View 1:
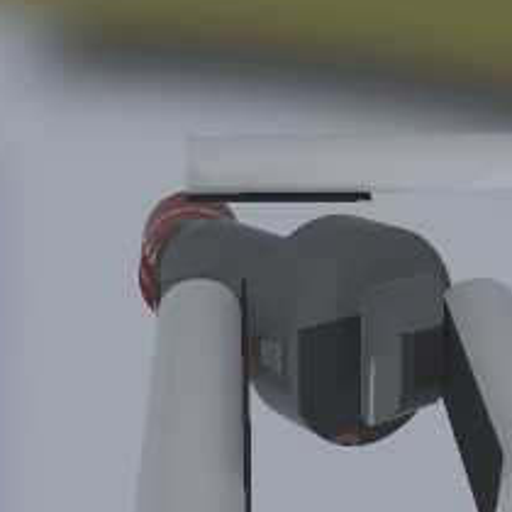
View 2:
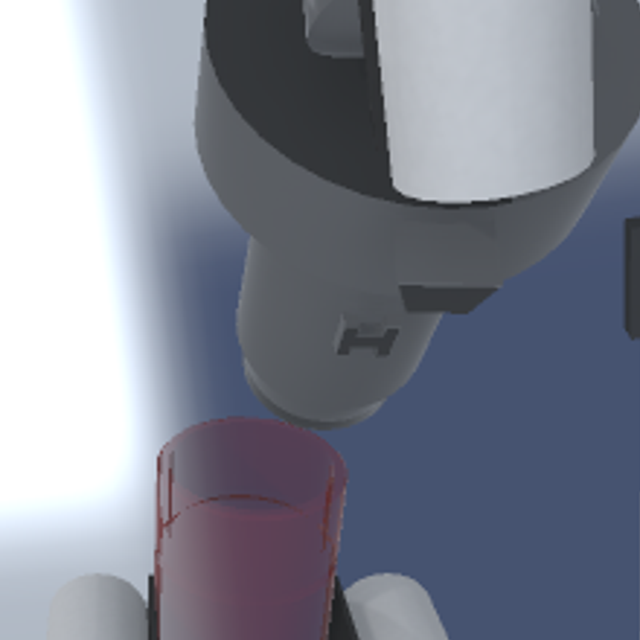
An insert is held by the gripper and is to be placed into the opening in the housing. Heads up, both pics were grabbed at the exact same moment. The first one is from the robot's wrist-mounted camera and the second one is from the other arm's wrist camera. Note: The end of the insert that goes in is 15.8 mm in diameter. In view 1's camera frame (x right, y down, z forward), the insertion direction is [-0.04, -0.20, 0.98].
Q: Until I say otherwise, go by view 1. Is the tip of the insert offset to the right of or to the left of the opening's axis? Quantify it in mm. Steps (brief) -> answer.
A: Tip at (186, 261), opening at (193, 276)
Gap along the axis ≈ 10.6 mm
Pushed straight in, it lands at (186, 244)
Its miss has a component of 6.3 px to the left
Scale that way ≈ 5.35 px/mm
Offset = 6.3 / 5.35 = 1.2 mm
=> 1.2 mm left
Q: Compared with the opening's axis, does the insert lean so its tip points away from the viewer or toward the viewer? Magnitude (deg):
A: 0°
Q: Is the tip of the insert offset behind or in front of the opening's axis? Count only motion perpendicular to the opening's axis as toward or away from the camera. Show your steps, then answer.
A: View 1: tip at (186, 261), opening at (193, 276)
View 2: tip at (315, 372), opening at (251, 463)
Let g be the gap along the axis, d the offset away from view 1's camera, and s the offset to the right in view 1
s ≈ -1.2 mm
In view 1 it looks -2.7 mm out along the axis: 0.3 g + 0.95 d + 0.01 s = -2.7
In view 2 it looks 10.0 mm out along the axis: 0.85 g - 0.07 d - 0.53 s = 10.0
Solving: g = 10.5 mm, d = -6.1 mm
=> In front
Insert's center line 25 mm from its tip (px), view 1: (273, 296)
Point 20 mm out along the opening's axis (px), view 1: (195, 312)
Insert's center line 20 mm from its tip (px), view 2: (350, 263)
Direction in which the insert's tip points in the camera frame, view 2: [-0.01, 0.43, 0.90]
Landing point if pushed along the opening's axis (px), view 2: (306, 457)
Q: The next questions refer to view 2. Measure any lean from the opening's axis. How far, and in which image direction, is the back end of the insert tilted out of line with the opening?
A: 5° to the right
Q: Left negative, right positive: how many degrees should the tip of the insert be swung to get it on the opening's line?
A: 5°
